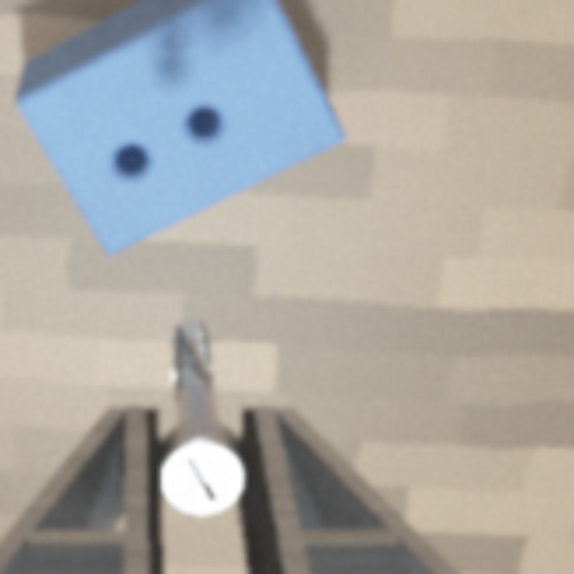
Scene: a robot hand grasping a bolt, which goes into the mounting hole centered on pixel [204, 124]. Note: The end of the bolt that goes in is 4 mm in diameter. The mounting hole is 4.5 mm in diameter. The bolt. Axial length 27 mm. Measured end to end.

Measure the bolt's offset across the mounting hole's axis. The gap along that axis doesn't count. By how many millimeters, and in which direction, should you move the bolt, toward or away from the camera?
10 mm toward the camera
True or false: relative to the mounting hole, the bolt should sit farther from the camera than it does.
False
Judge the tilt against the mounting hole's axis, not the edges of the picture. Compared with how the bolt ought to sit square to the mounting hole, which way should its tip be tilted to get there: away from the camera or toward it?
Toward it
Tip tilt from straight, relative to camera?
1.9° away from the camera.
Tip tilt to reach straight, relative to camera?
1.9° toward the camera.
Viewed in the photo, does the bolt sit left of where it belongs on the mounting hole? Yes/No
Yes
